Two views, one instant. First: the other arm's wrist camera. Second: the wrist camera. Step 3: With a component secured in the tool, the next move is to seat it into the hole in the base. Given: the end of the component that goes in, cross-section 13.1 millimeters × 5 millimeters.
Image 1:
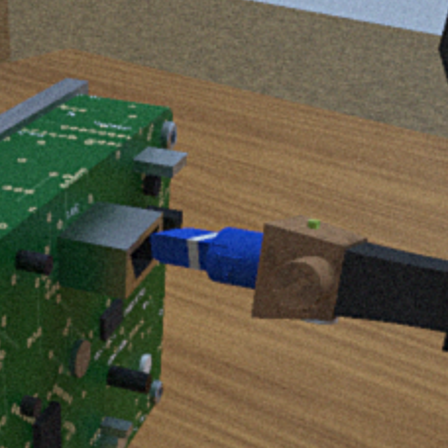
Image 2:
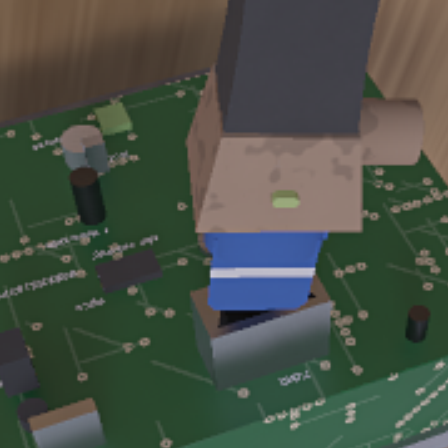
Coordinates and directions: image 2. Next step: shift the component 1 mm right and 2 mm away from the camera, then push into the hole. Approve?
Not yet. Tilt the component's tail end 8 deg left, pivoting on its tip. Twist it 15 deg counterclockwise, as seen from its tail end. Then make that move, and push it straight in.
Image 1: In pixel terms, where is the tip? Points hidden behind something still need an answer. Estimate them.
(162, 243)
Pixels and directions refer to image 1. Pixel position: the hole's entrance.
(144, 254)
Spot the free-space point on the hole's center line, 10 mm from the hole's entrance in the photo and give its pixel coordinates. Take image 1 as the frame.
(200, 265)
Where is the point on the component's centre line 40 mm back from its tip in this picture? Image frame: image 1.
(395, 285)
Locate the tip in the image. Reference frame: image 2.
(254, 297)
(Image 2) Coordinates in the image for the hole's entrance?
(260, 296)
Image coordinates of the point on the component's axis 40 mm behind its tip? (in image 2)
(294, 44)
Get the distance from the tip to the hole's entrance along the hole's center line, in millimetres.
3 mm
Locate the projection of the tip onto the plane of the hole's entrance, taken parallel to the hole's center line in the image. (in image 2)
(254, 310)
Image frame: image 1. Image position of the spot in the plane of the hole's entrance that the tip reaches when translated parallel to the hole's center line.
(148, 241)
